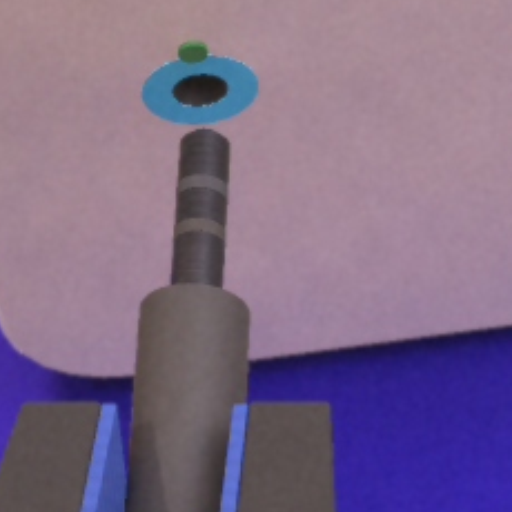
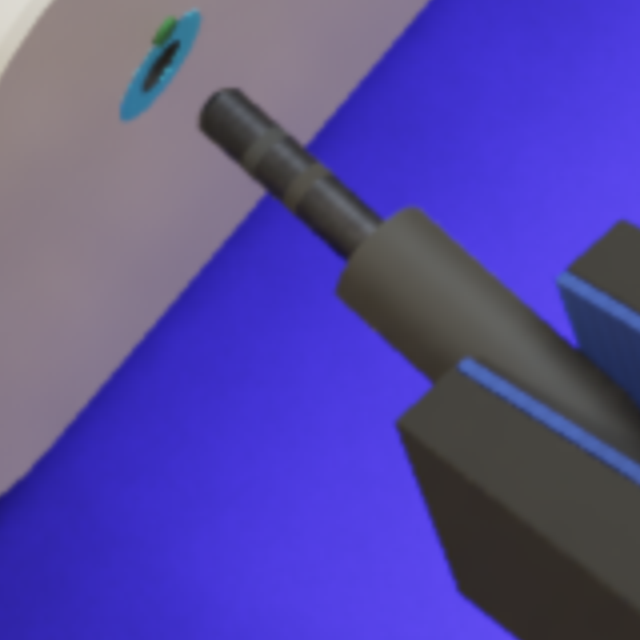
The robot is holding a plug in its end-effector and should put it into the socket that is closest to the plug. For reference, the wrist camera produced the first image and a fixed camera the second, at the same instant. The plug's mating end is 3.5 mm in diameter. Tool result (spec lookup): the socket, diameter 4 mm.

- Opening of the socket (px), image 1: (200, 90)
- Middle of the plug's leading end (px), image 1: (205, 139)
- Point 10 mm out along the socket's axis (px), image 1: (215, 212)
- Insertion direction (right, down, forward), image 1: [-0.15, -0.91, 0.40]
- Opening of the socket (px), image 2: (160, 66)
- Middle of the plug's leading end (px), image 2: (213, 104)
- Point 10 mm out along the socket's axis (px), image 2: (292, 158)
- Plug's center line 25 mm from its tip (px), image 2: (512, 373)
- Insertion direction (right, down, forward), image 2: [-0.78, -0.54, 0.32]
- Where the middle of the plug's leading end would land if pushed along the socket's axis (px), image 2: (159, 66)
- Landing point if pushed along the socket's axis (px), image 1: (199, 90)
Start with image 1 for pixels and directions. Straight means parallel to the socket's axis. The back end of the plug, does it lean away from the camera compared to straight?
No
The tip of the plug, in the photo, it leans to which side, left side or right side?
right
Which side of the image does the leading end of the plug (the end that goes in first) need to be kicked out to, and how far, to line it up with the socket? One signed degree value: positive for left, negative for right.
9°
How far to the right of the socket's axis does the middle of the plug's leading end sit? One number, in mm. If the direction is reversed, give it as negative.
-0.1
